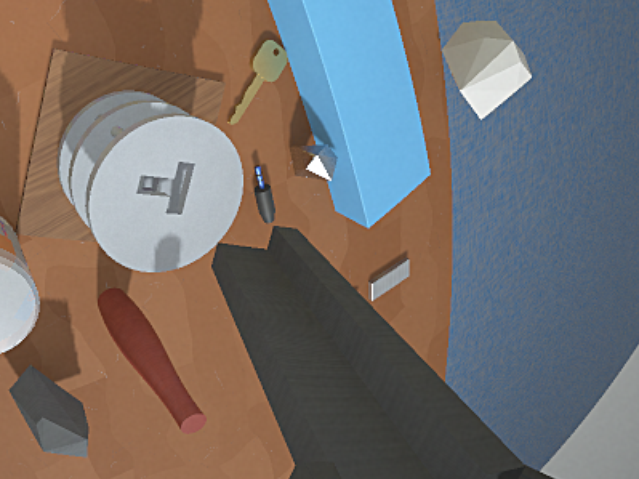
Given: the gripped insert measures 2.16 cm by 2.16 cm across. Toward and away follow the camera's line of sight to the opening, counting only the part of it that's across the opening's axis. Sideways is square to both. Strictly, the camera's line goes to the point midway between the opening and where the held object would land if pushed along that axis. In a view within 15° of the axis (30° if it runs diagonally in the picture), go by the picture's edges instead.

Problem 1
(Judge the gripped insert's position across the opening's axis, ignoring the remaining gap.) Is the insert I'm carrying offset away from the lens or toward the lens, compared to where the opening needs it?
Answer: It's offset toward the lens.

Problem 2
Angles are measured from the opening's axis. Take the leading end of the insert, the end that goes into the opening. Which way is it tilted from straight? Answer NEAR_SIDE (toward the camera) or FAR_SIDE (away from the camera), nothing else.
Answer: FAR_SIDE

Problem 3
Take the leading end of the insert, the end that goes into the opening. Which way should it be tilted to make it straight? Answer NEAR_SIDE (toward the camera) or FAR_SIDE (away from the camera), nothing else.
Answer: NEAR_SIDE
